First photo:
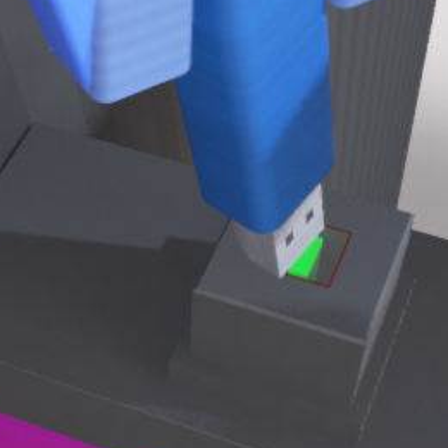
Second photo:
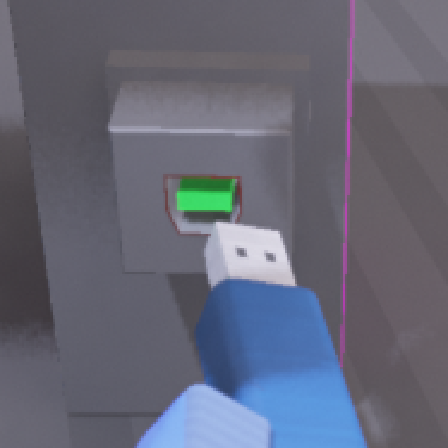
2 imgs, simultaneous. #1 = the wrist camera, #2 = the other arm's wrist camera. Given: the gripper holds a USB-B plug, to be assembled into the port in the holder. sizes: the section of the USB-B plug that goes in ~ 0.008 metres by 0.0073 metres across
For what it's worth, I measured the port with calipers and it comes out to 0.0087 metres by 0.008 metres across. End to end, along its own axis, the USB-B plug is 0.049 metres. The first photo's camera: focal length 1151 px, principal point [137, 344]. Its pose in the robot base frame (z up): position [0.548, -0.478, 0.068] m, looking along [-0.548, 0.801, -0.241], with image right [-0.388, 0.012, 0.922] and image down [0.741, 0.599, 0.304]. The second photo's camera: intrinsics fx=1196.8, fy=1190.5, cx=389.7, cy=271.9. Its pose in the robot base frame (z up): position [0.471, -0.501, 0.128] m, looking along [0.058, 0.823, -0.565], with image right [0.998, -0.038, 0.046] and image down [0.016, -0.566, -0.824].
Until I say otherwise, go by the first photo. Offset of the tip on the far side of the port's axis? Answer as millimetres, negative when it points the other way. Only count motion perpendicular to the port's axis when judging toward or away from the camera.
-3.7

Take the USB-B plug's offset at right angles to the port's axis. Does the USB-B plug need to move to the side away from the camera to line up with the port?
Yes

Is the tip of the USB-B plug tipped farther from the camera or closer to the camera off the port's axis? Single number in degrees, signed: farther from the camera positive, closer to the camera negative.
11

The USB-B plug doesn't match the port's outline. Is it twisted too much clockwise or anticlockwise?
clockwise

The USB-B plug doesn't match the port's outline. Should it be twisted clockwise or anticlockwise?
anticlockwise

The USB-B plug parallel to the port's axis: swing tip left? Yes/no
Yes

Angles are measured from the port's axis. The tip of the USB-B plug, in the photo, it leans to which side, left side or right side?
right

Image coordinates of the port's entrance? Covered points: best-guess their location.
[306, 249]

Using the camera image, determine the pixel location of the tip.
[276, 238]

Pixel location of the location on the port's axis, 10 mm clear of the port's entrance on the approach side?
[315, 191]

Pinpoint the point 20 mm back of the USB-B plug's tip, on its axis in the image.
[261, 132]

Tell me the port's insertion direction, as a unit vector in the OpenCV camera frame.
[0.02, 0.59, 0.81]

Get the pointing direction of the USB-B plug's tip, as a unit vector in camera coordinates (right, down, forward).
[0.18, 0.44, 0.88]

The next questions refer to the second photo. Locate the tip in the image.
[237, 249]

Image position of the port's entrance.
[203, 205]

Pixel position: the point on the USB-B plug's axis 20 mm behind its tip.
[268, 361]

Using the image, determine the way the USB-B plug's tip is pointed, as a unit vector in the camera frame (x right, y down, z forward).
[-0.26, -0.63, 0.73]

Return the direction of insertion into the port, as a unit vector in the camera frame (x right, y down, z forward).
[-0.05, -0.57, 0.82]

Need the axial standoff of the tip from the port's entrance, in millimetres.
5.5

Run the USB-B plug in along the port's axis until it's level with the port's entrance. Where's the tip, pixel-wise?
[240, 224]

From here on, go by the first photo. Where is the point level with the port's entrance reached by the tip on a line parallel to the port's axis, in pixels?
[273, 269]

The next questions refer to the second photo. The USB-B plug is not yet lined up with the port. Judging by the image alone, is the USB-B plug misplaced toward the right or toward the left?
Toward the right

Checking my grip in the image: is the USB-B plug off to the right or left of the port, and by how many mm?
Right, 4.7 mm

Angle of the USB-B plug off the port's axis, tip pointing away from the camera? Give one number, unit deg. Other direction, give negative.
-3
